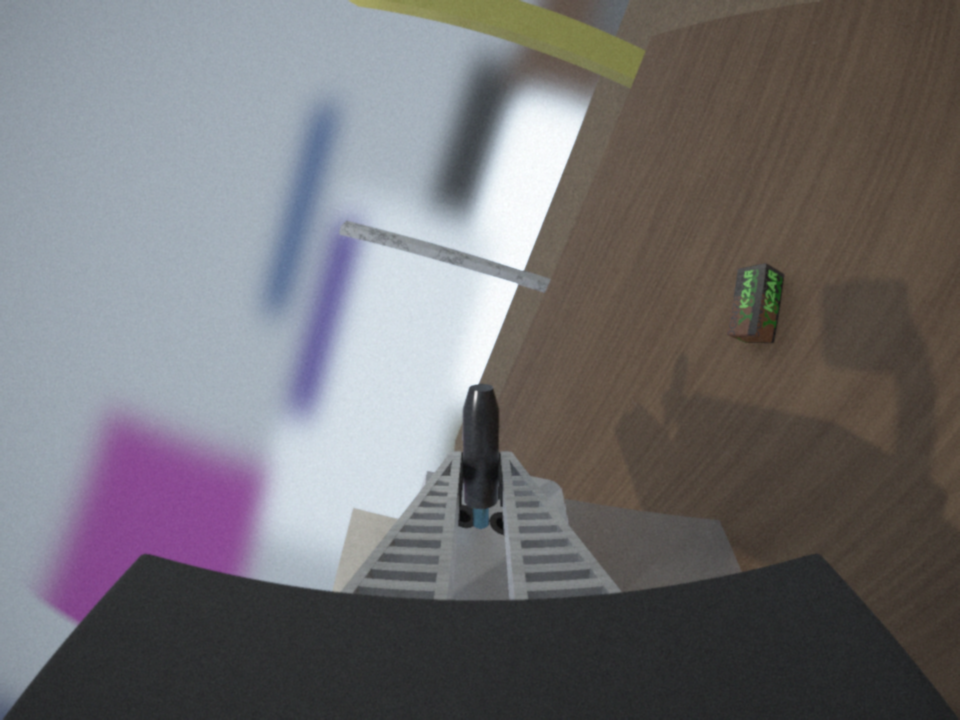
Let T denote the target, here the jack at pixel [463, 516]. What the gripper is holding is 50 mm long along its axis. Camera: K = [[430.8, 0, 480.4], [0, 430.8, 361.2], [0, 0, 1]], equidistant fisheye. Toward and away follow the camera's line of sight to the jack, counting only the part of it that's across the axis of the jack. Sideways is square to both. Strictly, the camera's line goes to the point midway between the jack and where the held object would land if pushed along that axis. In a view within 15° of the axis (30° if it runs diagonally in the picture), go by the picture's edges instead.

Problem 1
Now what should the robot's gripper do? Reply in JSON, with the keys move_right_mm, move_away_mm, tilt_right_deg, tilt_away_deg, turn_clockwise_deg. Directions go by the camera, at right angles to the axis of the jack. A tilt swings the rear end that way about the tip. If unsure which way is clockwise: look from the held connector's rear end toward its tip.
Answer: {"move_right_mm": -6.9, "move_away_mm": 2.9, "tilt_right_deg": 22, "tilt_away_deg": -10, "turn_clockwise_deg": 0}
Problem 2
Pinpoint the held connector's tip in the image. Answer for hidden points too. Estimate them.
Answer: (480, 526)
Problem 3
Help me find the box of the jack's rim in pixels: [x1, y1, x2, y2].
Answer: [455, 509, 471, 522]
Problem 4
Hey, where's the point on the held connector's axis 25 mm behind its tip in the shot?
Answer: (480, 463)
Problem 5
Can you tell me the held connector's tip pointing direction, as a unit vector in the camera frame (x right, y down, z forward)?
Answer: [0.00, 0.97, 0.26]
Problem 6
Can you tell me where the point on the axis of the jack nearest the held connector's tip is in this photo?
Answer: (465, 511)
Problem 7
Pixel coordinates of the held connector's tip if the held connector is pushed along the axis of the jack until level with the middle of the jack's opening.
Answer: (478, 530)
